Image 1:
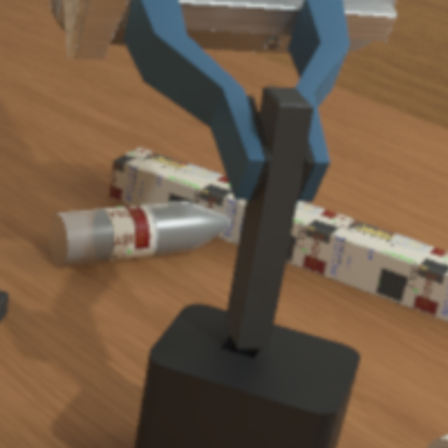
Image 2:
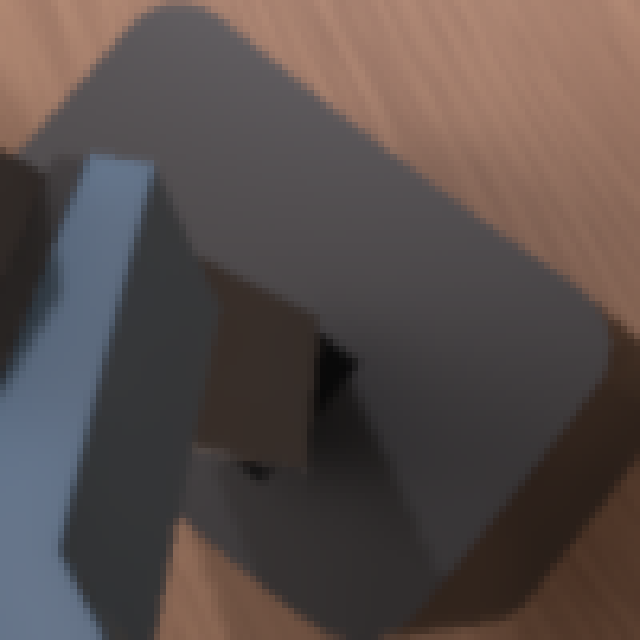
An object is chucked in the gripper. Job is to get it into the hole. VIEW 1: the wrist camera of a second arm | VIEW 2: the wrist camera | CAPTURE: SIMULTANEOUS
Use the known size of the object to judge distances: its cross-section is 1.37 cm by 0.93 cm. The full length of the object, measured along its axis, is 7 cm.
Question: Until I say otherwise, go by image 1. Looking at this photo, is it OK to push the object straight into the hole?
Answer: No. Roll the object 33° clockwise, as seen from its tail end. Then guide it straight in.
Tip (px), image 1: (245, 336)
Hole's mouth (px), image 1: (244, 341)
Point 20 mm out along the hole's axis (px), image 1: (257, 278)
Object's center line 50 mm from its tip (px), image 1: (276, 169)
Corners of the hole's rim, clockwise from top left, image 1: (235, 325), (268, 335), (254, 358), (220, 348)
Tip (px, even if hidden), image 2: (261, 385)
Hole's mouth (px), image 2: (267, 388)
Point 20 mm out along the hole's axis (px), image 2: (184, 360)
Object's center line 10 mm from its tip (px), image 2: (221, 372)
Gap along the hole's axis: 2 mm
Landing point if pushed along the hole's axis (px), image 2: (267, 387)
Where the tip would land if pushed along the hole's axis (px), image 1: (244, 342)
